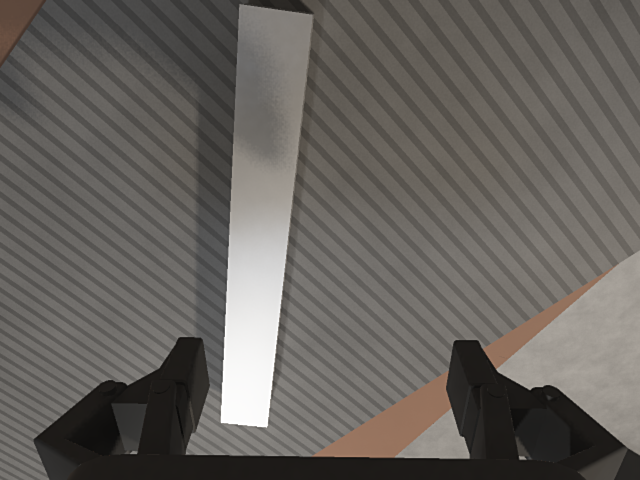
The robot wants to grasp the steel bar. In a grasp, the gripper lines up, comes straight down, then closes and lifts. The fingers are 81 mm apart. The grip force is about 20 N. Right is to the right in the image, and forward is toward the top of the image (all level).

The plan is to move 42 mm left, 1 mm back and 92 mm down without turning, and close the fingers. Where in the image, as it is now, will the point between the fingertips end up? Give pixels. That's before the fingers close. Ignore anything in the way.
[245, 239]

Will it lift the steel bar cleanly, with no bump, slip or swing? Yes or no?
Yes

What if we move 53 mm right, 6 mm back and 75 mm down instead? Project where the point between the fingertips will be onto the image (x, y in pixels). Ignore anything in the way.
[437, 265]

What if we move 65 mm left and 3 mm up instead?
[132, 366]

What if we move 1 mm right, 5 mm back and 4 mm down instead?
[329, 366]

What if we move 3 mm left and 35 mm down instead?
[320, 302]

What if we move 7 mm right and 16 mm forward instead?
[349, 325]

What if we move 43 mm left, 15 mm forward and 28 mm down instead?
[212, 280]

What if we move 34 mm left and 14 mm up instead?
[217, 394]
